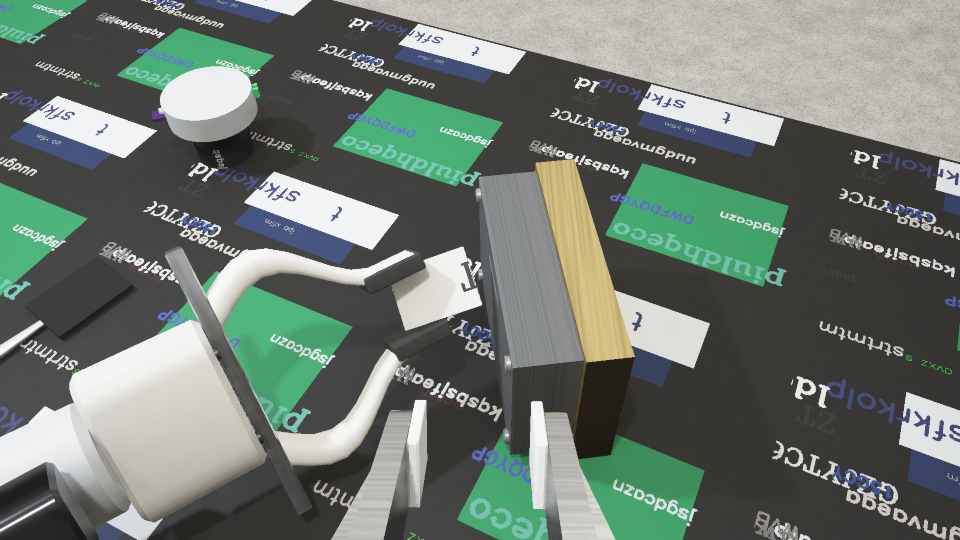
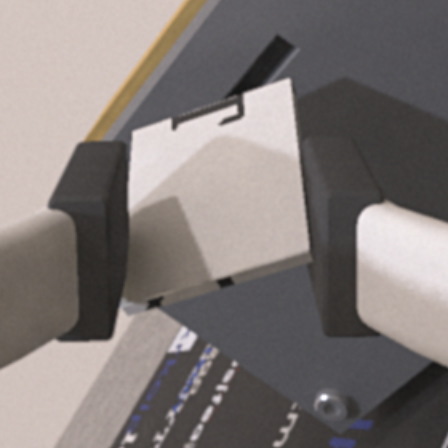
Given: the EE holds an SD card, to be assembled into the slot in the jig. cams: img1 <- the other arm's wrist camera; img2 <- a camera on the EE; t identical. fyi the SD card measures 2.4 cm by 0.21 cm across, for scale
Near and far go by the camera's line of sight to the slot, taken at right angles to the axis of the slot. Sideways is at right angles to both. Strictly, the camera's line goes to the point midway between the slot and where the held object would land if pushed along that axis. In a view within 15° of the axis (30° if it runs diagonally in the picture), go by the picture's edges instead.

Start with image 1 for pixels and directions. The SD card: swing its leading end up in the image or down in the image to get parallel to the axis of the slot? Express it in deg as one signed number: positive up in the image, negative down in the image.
-13
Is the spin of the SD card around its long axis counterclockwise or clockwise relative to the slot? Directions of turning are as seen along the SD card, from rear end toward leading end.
clockwise
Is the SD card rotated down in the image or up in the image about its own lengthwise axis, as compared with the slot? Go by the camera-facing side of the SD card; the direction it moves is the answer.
down
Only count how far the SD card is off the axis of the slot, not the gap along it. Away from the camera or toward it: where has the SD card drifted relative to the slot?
Toward it
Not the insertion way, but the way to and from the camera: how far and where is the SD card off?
3.3 mm too close to the camera
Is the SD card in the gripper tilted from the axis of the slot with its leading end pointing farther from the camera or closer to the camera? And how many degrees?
11° closer
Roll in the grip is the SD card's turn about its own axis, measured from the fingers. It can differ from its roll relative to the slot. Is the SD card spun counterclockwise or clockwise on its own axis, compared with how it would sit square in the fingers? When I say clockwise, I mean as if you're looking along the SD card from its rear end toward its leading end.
counterclockwise
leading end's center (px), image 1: [472, 275]
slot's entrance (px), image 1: [493, 276]
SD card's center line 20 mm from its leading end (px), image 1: [425, 292]
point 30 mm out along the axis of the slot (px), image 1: [417, 284]
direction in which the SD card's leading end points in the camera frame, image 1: [0.94, -0.32, -0.12]
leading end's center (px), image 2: [213, 109]
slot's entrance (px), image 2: [240, 98]
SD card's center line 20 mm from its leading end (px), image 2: [214, 211]
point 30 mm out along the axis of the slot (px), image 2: [182, 224]
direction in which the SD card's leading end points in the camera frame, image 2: [-0.01, -0.57, 0.82]
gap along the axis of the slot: 8.0 mm
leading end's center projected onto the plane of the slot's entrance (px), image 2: [227, 80]
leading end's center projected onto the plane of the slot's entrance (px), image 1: [493, 273]
